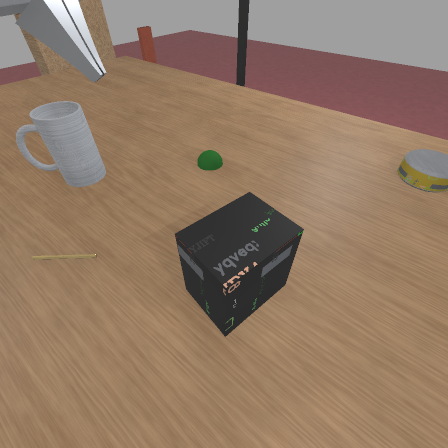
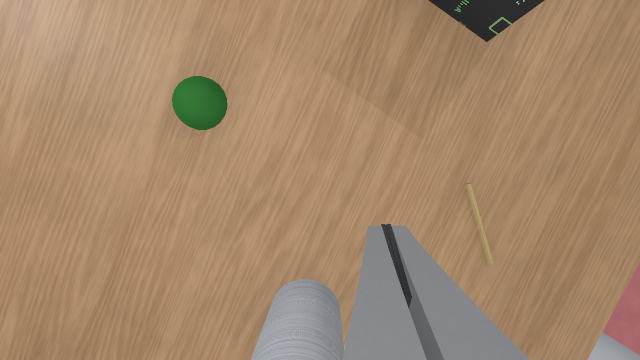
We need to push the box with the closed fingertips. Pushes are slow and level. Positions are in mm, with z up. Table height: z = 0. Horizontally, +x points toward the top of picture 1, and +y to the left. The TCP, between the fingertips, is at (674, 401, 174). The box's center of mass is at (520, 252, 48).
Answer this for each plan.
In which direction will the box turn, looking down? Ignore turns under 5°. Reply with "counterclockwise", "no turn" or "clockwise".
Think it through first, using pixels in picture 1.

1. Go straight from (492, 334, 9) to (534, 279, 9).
Center of mass: (237, 262)
Path: (159, 306) to (213, 272)
Looking along the push, its line passes 27 mm left of the center of mass.
Pushing on the left turns it clockwise.
Answer: clockwise
